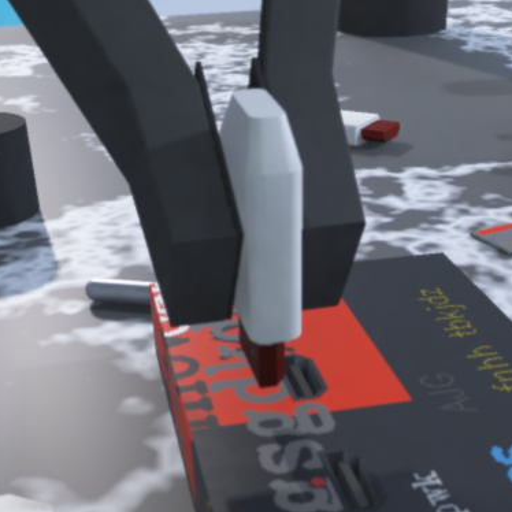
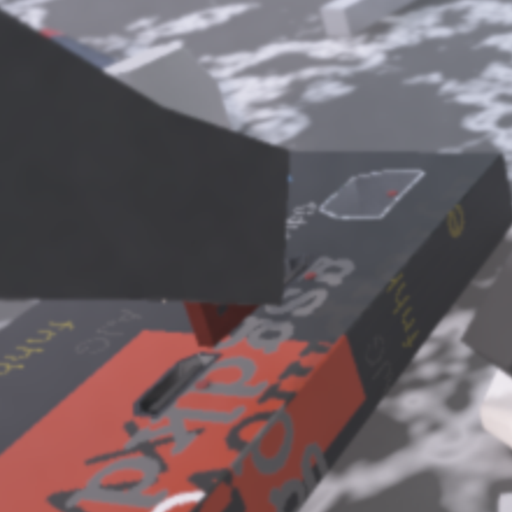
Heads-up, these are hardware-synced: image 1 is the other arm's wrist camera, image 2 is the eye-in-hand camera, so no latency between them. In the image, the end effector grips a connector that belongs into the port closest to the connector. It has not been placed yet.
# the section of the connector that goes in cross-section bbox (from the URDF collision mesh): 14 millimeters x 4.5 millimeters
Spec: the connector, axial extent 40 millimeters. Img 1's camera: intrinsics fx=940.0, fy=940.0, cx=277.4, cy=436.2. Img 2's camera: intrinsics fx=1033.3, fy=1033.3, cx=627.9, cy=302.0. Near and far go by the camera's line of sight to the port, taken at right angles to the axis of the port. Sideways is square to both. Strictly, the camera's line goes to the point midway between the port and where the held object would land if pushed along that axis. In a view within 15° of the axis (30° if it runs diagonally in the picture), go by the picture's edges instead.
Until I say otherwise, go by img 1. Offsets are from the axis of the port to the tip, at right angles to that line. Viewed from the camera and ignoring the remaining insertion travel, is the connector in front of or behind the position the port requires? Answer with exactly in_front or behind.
in_front
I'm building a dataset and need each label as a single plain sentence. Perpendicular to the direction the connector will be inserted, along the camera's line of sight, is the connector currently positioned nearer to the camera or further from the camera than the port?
It is positioned nearer to the camera.
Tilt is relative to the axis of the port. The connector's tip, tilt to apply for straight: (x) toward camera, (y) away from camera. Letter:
x
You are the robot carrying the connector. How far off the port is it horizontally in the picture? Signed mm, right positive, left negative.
-6 mm
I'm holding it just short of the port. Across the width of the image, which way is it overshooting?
To the left.
